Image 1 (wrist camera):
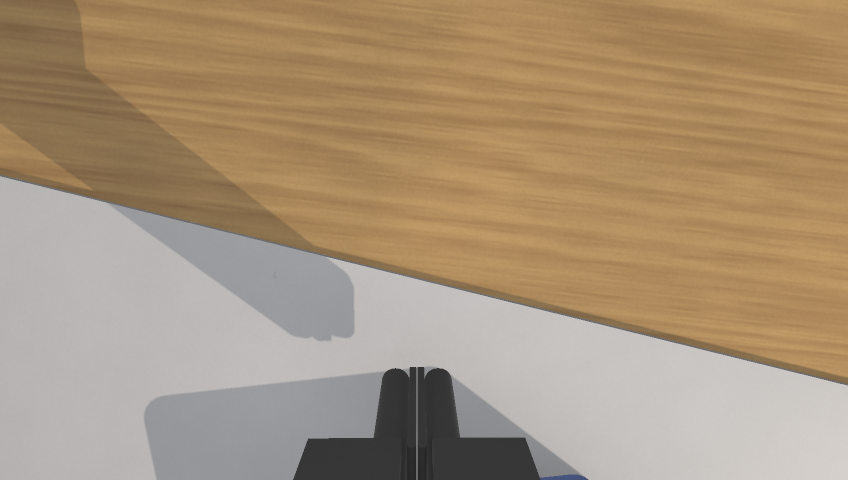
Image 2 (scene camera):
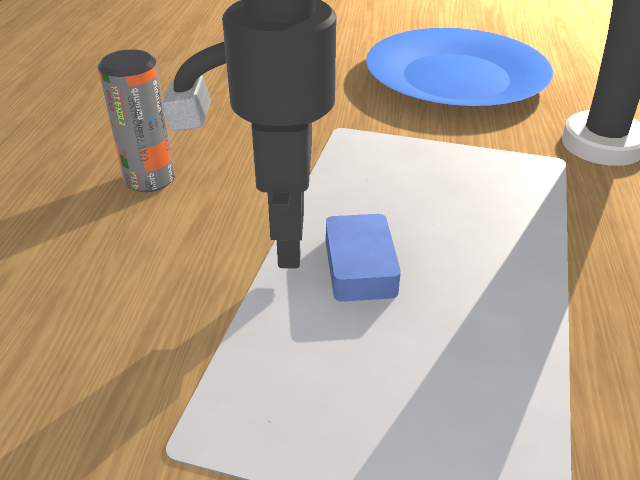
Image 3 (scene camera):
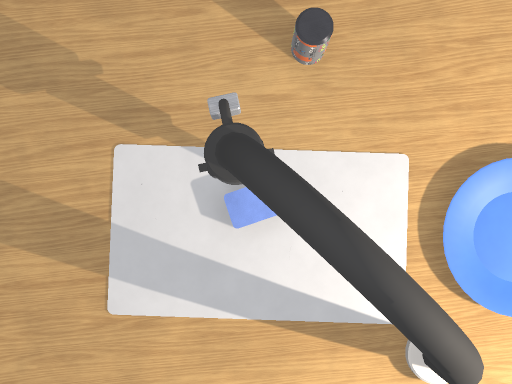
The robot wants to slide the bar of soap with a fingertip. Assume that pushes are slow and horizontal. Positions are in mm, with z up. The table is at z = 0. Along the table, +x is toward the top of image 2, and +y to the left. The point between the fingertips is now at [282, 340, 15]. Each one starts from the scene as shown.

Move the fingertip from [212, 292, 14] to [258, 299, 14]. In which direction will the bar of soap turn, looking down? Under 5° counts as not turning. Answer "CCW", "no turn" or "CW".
CW

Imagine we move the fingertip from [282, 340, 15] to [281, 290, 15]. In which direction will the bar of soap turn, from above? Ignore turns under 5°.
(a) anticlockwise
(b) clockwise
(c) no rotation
a

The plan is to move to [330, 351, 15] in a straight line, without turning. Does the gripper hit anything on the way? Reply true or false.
false
